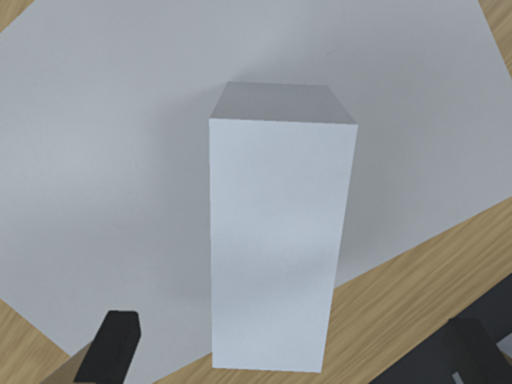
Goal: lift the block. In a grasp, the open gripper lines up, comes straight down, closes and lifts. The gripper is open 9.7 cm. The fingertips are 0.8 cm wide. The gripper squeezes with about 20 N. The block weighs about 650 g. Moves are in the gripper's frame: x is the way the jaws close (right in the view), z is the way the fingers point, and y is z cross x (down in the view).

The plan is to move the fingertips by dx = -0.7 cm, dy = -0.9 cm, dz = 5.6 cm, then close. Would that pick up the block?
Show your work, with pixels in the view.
Open fingertips: [158, 214] and [379, 218]
Their height above the table: 9.0 cm
Way in: clear.
Between the pads: nothing. They close 0.3 cm short of it.
Answer: No

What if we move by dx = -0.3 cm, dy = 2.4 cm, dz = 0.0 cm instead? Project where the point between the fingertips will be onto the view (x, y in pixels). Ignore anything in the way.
[279, 379]

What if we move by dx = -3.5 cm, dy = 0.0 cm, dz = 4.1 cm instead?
[201, 252]
